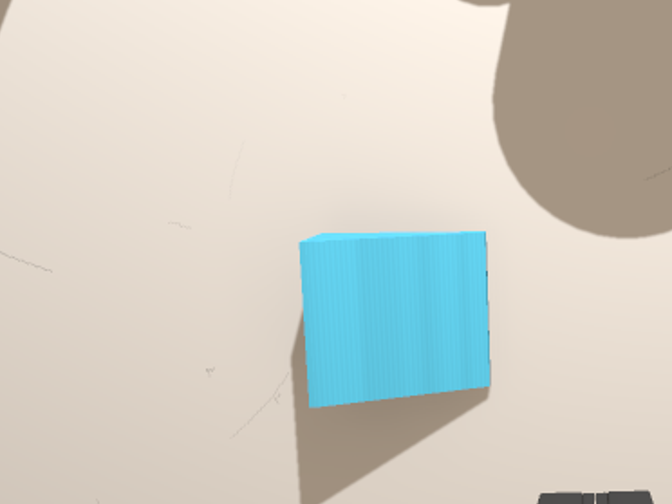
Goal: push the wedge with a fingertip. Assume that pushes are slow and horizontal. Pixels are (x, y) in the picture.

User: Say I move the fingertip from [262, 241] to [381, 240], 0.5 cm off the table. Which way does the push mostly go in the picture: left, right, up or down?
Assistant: right

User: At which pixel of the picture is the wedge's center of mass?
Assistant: [380, 315]

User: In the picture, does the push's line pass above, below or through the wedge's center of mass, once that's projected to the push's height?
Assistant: Above it

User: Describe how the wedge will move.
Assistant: It slides, and turns clockwise by about 50° (seen from above).
